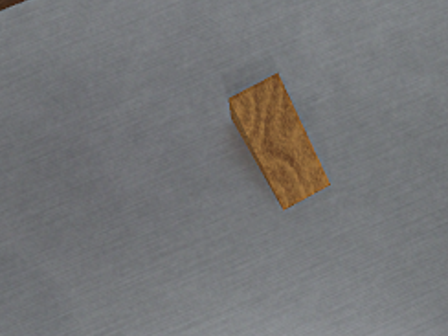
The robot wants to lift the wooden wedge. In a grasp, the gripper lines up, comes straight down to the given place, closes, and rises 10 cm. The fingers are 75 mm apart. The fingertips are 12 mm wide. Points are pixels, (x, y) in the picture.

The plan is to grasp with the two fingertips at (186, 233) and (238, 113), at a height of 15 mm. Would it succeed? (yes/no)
no
